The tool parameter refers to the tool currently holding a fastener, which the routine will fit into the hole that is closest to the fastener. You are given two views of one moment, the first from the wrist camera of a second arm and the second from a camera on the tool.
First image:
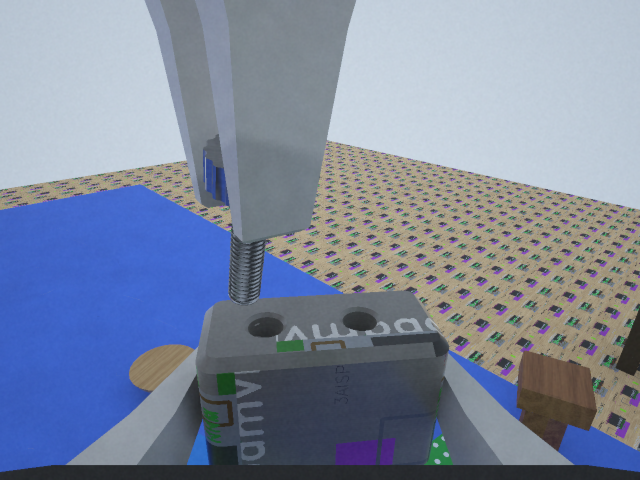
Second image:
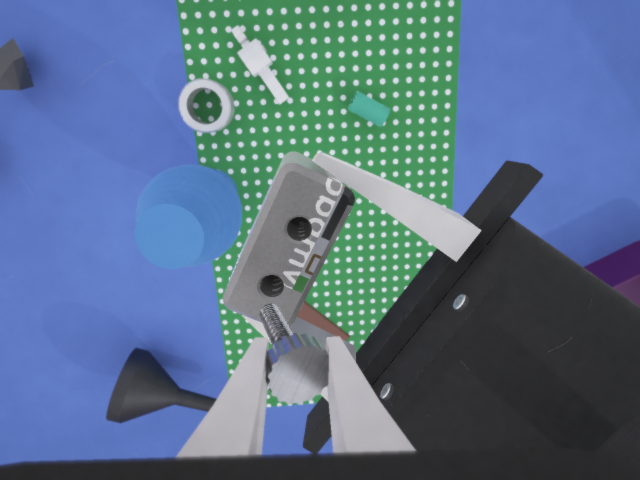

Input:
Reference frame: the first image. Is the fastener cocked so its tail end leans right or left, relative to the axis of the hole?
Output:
right
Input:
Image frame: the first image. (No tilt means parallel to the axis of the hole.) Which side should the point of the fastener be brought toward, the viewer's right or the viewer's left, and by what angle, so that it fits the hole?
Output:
The viewer's right, 6°
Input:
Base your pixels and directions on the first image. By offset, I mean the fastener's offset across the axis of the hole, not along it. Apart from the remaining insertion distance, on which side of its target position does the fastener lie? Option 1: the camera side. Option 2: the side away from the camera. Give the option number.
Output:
1
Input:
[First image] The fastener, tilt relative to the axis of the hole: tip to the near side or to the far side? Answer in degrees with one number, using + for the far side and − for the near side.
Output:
16
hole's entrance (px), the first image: [265, 324]
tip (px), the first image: [244, 294]
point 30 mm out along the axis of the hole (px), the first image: [259, 176]
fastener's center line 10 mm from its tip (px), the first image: [247, 254]
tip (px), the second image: [269, 312]
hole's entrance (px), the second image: [271, 287]
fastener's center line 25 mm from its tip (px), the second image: [295, 363]
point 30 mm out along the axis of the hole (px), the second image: [263, 343]
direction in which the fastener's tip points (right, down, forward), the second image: [-0.34, -0.30, 0.89]
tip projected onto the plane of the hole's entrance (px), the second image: [271, 299]
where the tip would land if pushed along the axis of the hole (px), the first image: [246, 330]
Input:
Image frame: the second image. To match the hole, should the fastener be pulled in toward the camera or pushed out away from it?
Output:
Pulled in
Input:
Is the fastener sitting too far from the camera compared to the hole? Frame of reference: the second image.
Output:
Yes
